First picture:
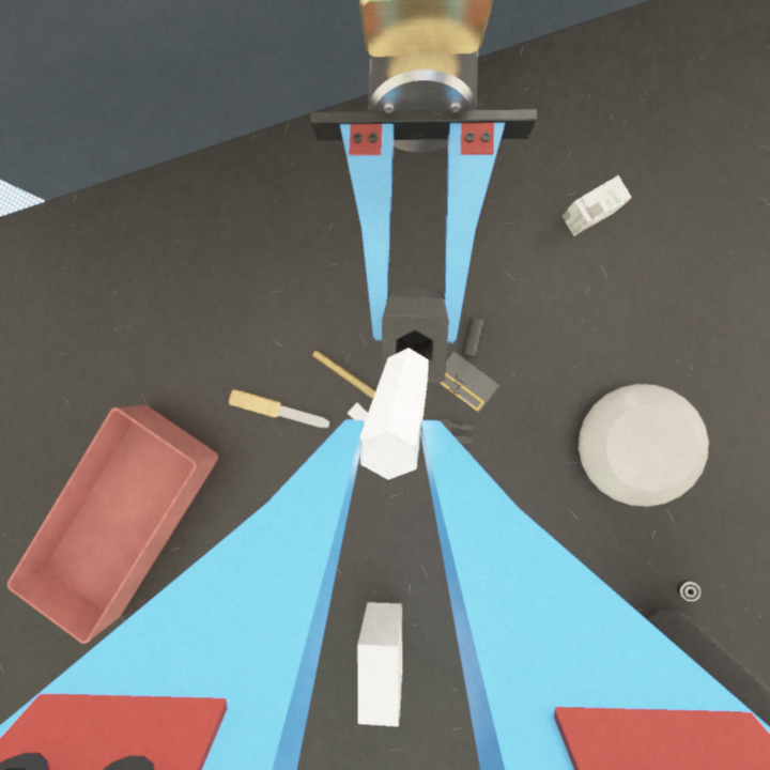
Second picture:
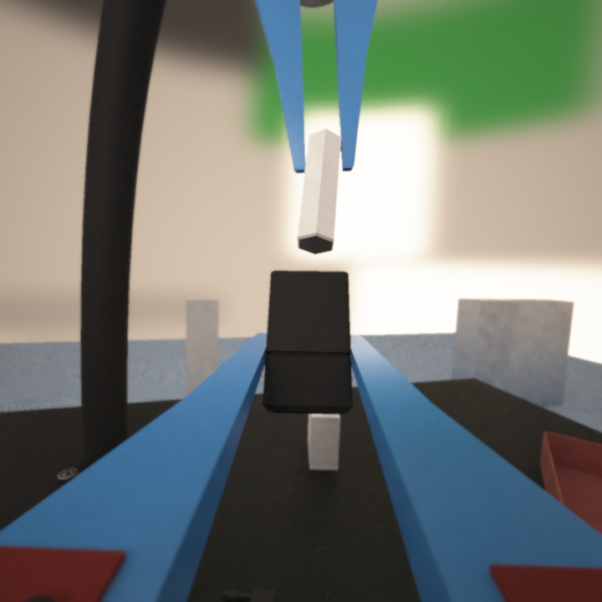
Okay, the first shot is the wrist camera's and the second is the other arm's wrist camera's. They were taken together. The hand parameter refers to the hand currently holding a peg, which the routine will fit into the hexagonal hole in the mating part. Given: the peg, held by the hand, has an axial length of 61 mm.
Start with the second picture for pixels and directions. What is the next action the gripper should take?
Swing the peg's rear end 4.2° left, pivoting on its leading end. Shift the peg 2 mm left. Then push it straight in.
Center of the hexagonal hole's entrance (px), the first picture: (414, 350)
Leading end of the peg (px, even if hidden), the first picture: (408, 368)
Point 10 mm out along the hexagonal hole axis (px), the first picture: (414, 359)
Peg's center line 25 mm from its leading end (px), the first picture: (401, 396)
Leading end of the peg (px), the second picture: (315, 245)
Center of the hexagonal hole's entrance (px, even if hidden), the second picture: (309, 287)
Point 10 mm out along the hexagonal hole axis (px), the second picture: (309, 266)
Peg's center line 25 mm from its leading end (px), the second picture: (319, 199)
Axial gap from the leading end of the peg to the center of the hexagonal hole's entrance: 20 mm
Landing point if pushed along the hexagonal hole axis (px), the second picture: (314, 287)
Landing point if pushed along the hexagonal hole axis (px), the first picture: (409, 350)
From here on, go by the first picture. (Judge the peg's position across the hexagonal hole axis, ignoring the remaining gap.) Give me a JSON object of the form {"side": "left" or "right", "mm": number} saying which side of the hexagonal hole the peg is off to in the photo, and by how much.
{"side": "left", "mm": 2}
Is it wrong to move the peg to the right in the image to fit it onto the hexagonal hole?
No
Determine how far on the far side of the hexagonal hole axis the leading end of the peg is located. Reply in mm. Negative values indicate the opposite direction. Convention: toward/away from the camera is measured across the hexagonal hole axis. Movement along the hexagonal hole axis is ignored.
0
